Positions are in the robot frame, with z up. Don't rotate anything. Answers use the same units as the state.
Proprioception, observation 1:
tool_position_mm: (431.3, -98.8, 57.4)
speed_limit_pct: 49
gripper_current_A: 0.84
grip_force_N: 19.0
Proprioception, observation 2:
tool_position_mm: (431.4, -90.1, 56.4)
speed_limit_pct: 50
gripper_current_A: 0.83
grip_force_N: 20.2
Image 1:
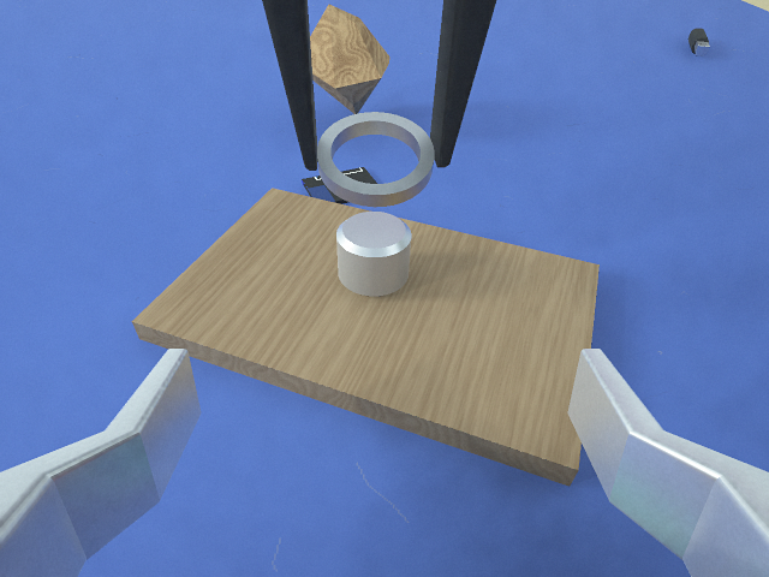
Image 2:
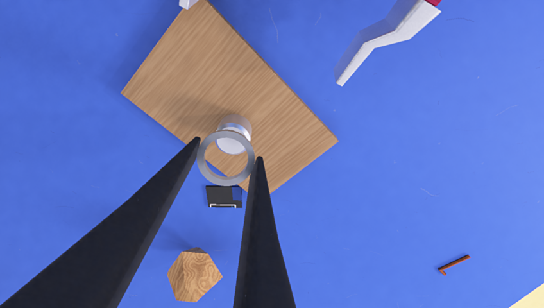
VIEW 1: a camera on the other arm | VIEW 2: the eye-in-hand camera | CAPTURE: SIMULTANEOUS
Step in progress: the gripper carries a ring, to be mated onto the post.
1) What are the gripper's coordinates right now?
(431.4, -90.1, 56.4)
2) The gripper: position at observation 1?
(431.3, -98.8, 57.4)
